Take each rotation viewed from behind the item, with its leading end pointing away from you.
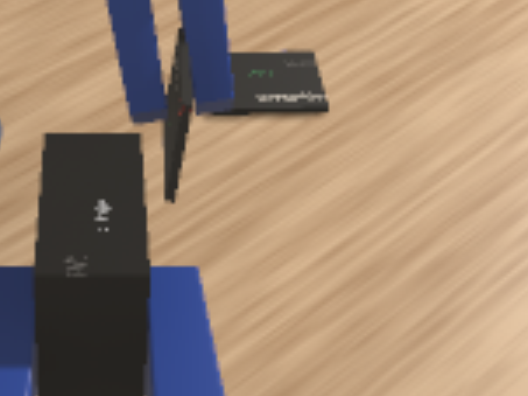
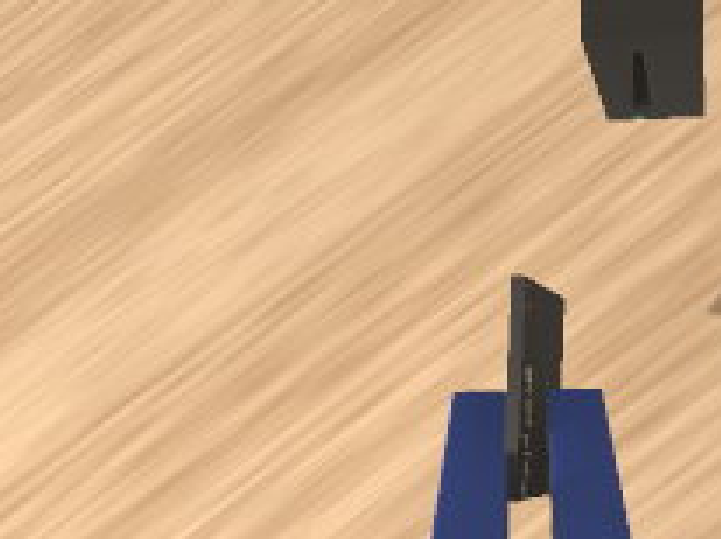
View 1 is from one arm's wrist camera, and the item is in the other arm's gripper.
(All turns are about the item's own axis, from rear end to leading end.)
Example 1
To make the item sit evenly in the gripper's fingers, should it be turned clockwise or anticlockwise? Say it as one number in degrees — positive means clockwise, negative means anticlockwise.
16
